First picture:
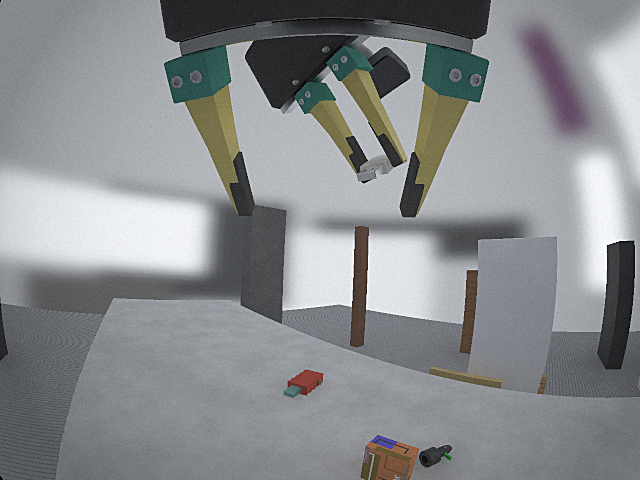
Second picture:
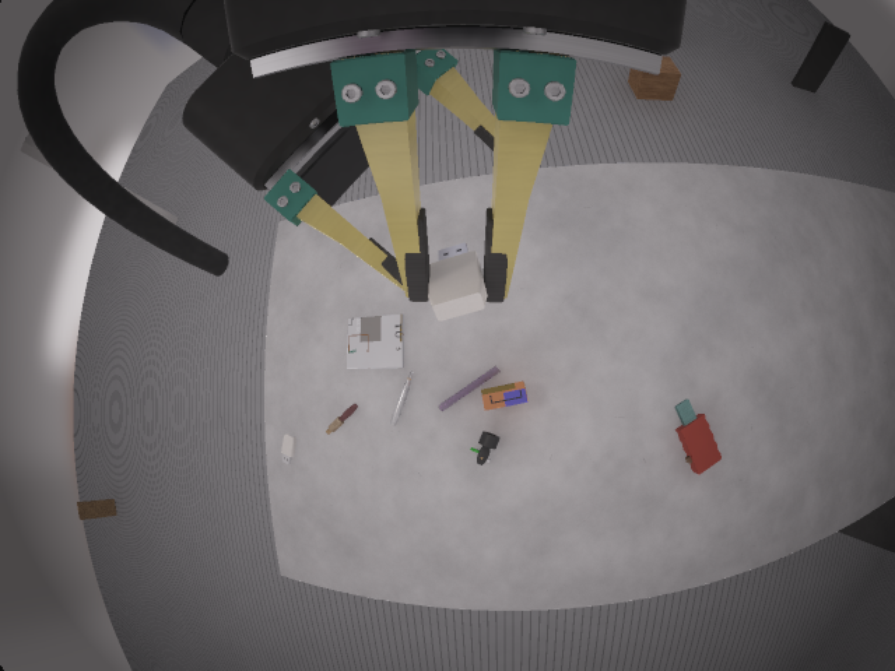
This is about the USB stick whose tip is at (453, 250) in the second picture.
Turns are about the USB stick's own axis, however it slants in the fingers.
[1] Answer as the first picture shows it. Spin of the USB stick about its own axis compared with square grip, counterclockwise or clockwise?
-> Clockwise

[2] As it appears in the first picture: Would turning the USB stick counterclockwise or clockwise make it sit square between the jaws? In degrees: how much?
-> Counterclockwise, 17°
